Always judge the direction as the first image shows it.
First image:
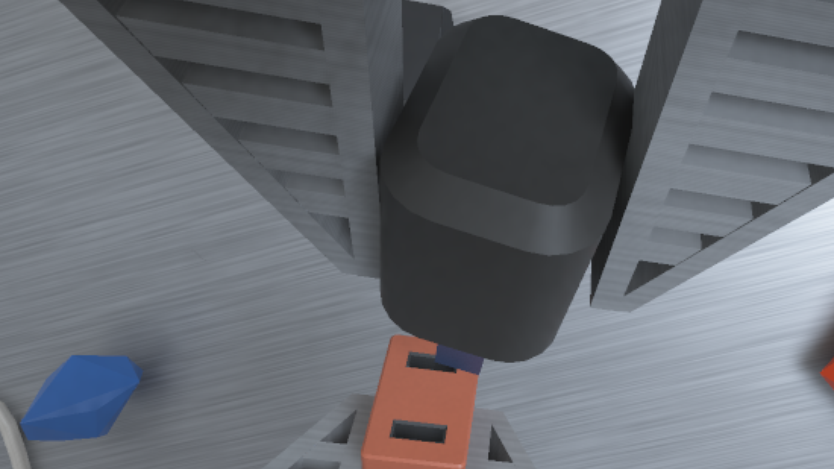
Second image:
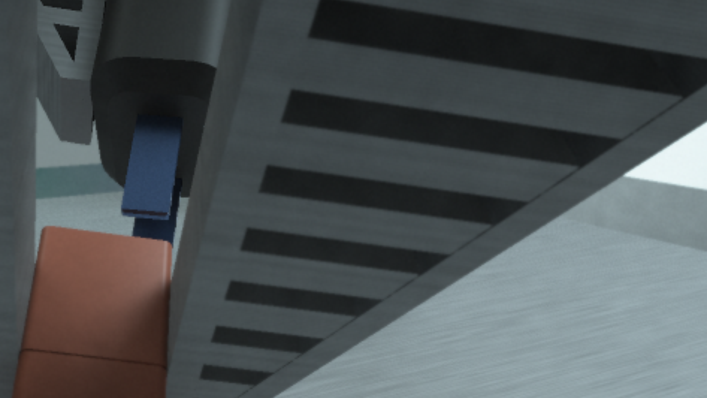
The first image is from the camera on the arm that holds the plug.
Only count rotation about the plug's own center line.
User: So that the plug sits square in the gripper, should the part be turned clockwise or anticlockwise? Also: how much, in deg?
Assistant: 9° anticlockwise

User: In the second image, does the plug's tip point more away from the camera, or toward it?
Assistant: toward
